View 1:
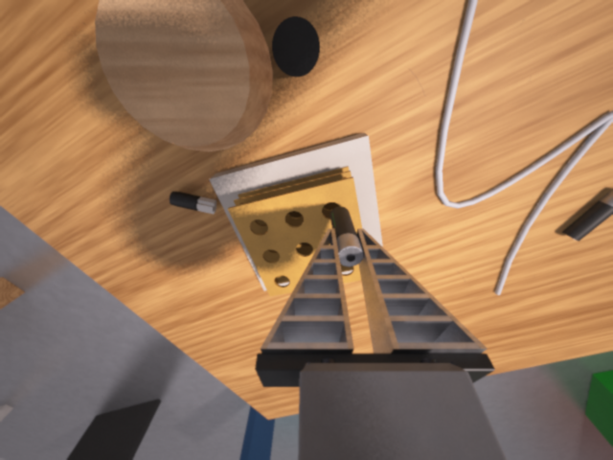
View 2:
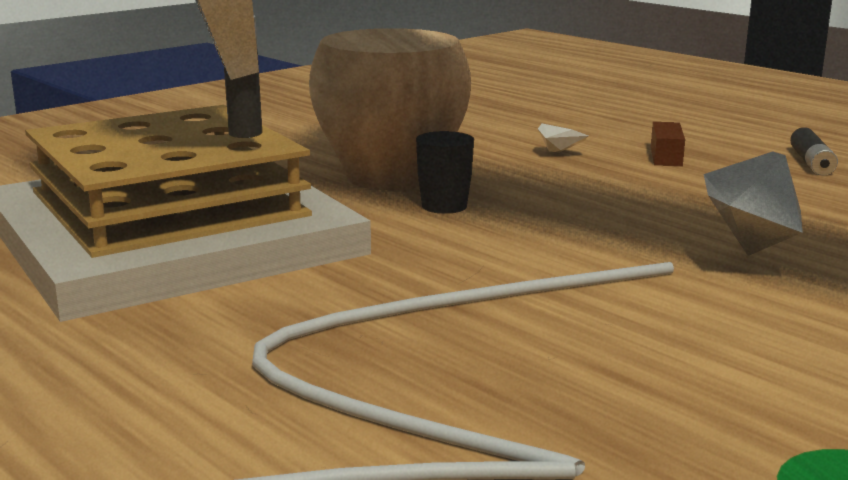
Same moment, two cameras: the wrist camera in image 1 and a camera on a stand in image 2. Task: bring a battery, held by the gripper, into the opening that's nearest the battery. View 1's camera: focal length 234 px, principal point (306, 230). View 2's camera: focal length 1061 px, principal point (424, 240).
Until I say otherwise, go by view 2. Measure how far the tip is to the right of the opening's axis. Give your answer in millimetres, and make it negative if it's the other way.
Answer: 0.9
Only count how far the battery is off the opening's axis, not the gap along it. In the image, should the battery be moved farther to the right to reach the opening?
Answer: No
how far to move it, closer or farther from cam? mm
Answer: farther, 5.4 mm
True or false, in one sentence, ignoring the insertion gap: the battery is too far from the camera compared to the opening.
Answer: False, it is not too far from the camera.
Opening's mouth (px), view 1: (331, 211)
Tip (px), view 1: (339, 214)
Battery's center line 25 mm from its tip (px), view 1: (344, 233)
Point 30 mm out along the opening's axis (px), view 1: (334, 231)
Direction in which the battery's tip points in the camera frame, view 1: [0.00, -0.52, 0.85]
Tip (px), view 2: (245, 133)
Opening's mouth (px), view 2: (244, 146)
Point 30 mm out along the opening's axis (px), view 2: (240, 77)
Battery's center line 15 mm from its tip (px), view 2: (243, 99)
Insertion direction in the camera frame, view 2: [0.00, 0.94, 0.35]
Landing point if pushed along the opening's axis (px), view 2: (246, 149)
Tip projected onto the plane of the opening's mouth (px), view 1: (338, 210)
